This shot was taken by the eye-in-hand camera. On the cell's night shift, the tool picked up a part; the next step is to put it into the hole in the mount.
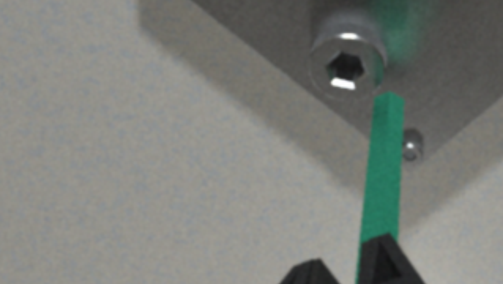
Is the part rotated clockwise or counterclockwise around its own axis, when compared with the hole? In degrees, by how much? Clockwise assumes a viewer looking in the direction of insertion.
clockwise, 20.2°

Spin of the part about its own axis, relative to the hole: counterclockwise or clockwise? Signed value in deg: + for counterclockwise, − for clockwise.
-20.2

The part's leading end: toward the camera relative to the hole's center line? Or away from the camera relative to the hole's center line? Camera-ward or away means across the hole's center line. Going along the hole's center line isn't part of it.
away

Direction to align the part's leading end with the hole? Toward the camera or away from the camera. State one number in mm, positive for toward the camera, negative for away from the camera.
6.0

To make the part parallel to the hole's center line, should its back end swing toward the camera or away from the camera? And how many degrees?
toward, 2.2°

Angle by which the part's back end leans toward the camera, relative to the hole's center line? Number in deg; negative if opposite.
-2.2

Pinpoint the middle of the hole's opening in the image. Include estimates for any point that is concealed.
(346, 69)

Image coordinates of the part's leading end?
(388, 104)

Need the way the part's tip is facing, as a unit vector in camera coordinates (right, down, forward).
[0.03, -0.50, 0.87]

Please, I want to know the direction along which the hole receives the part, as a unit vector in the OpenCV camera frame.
[0.04, -0.46, 0.89]

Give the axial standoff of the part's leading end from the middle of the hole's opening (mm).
2.1 mm

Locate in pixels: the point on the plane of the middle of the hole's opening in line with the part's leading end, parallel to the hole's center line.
(389, 99)
